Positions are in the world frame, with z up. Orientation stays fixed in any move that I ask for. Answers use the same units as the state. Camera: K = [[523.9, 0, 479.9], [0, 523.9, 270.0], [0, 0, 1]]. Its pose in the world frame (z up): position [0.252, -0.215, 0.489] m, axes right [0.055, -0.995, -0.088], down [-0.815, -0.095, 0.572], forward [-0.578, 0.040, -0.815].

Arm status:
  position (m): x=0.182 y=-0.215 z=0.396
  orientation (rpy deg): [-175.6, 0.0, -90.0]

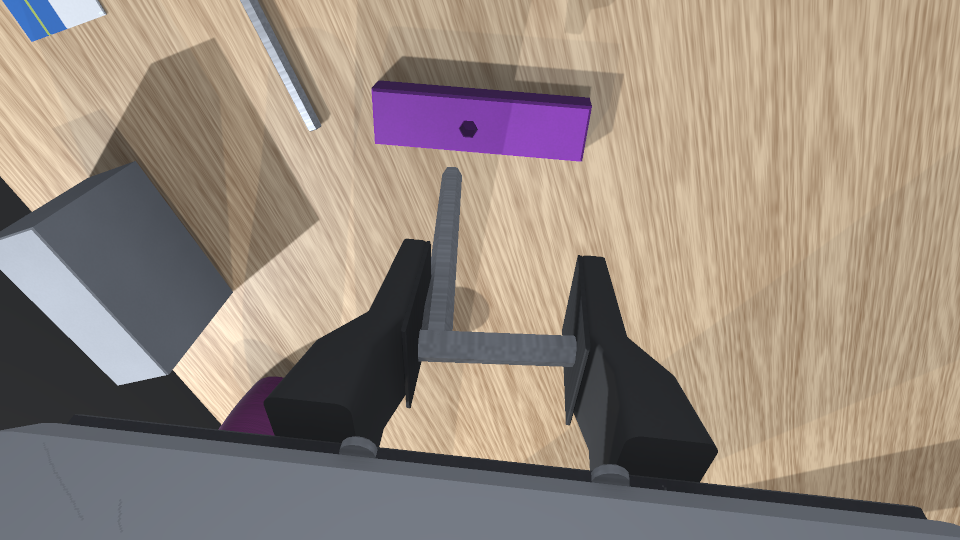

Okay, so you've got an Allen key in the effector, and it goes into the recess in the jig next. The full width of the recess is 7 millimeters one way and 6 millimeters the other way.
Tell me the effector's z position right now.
0.396 m

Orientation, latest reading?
[-175.6, 0.0, -90.0]

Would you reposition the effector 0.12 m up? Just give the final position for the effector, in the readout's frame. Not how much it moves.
x=0.182 y=-0.215 z=0.516
